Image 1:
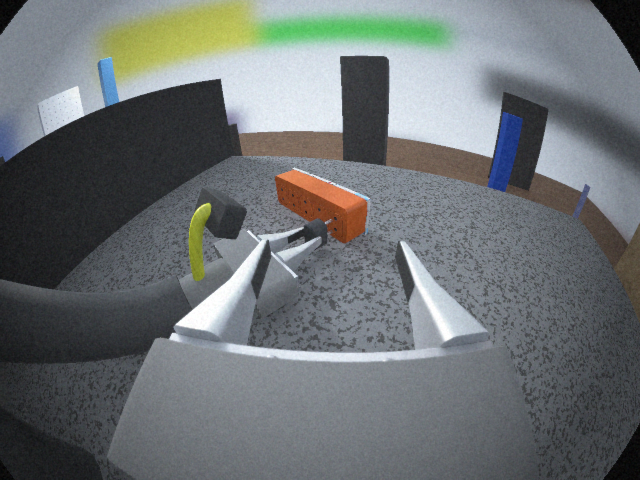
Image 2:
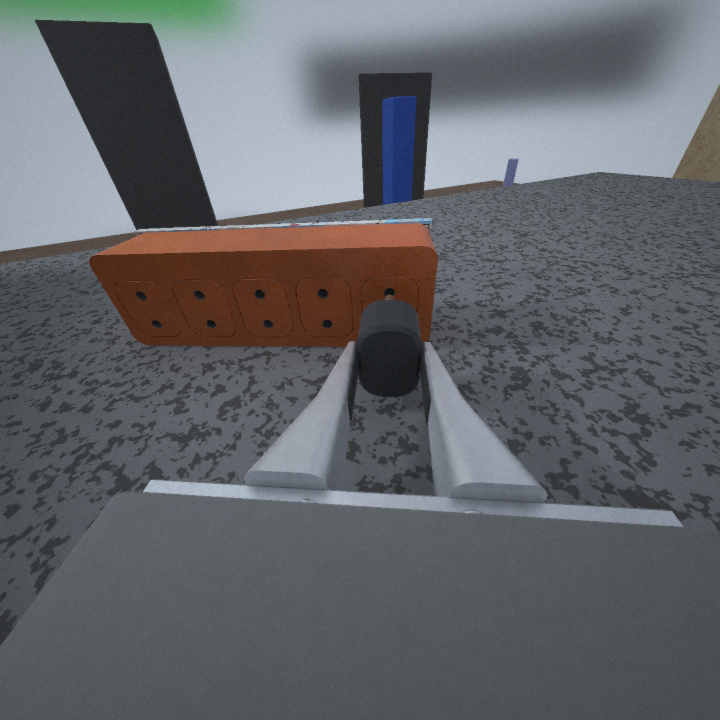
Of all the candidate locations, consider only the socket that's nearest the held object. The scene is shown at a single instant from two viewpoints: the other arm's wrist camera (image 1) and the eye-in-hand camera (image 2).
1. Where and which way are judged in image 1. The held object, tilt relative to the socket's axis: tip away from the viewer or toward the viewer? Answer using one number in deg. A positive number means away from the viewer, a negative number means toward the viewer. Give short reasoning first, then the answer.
If it were straight, the held object would be seen about 56° from end-on
It's seen about 56° from end-on
Its tail end leans 56 - 56 = 0°
Answer: 0

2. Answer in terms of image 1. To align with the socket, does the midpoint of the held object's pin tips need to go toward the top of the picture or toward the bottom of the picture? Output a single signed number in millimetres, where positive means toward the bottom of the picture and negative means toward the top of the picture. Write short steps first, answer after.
Tip at (332,225), socket at (335,224)
Gap along the axis ≈ 6.4 mm
Pushed straight in, it lands at (335,224)
Its miss has a component of 0.2 px toward the top of the picture
Scale that way ≈ 0.69 px/mm
Offset = 0.2 / 0.69 = 0.3 mm
Answer: 0.3
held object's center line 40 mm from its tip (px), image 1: (310,237)
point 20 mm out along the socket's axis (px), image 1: (325,229)
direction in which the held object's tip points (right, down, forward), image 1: [0.78, -0.43, 0.45]
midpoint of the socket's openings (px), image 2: (389,309)
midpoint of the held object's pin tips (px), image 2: (389,314)
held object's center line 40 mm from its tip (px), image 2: (388,363)
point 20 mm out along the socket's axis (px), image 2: (389,329)
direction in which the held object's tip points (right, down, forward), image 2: [0.09, -0.60, 0.79]
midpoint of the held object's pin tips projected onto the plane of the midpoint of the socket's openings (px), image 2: (389,308)
